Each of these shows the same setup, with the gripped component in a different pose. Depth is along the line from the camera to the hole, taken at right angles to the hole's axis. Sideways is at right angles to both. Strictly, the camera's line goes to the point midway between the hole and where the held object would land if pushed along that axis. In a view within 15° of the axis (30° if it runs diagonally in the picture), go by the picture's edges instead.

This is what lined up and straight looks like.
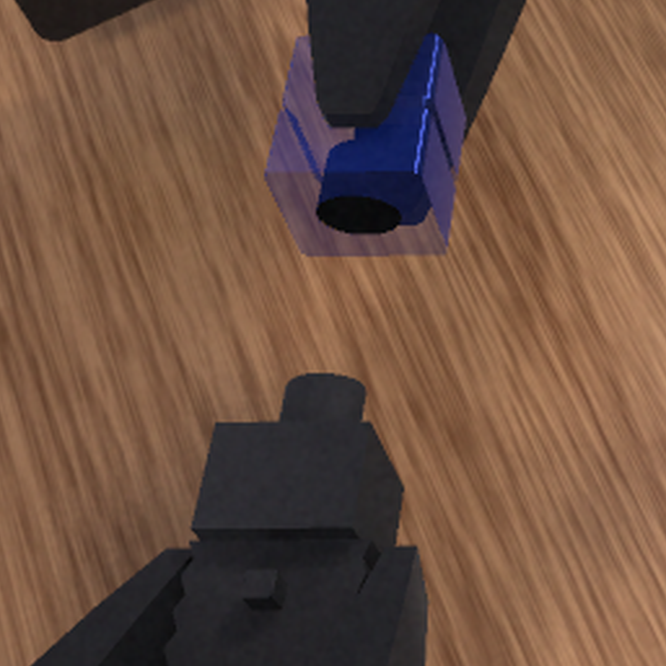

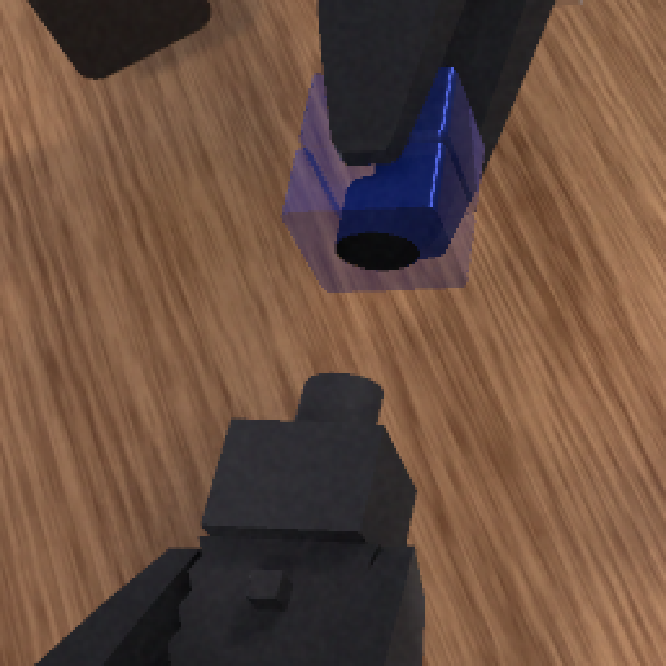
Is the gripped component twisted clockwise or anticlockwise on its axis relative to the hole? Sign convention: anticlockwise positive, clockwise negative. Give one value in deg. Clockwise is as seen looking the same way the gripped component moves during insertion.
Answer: -3
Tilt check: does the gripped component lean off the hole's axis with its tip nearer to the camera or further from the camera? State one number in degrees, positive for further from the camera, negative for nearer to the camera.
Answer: -1
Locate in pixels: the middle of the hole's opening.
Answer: (377, 251)

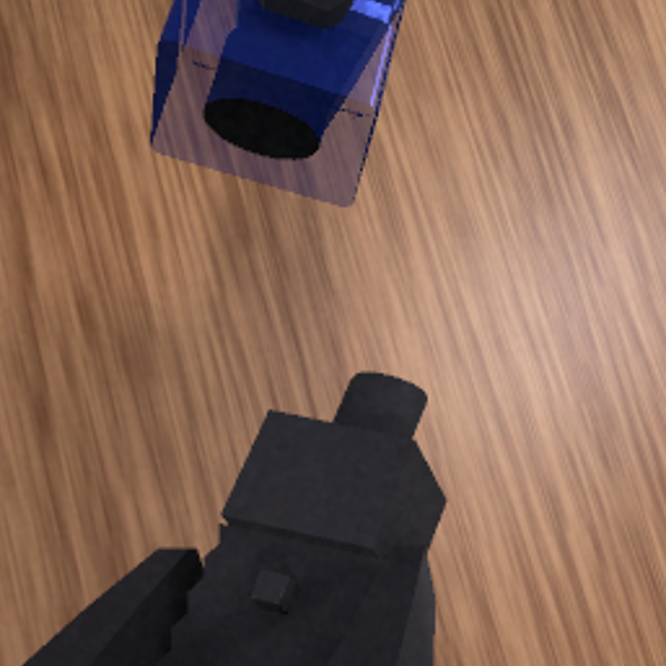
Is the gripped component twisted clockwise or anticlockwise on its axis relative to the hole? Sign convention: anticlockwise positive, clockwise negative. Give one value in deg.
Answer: 25
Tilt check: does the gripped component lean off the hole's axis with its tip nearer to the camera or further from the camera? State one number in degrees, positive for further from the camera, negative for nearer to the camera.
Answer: -6
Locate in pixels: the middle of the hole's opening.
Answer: (261, 129)

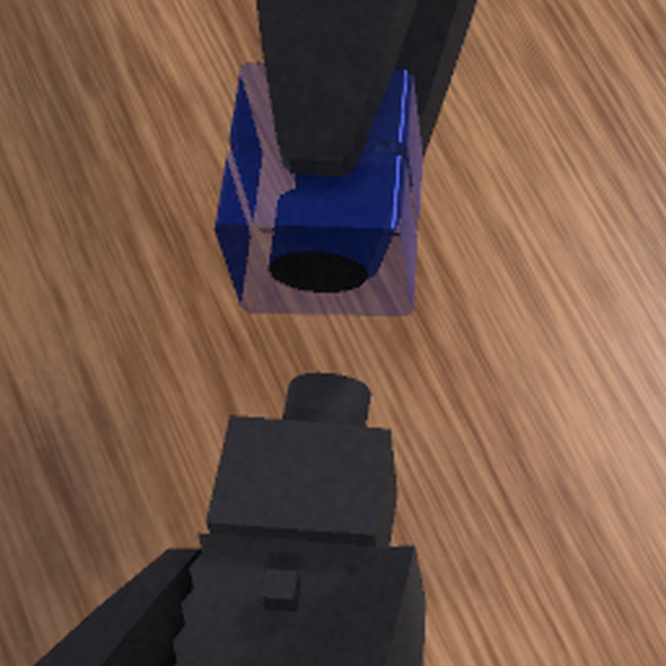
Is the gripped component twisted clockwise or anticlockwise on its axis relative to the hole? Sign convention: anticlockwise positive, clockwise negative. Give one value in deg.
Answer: -3
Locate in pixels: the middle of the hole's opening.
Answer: (318, 272)
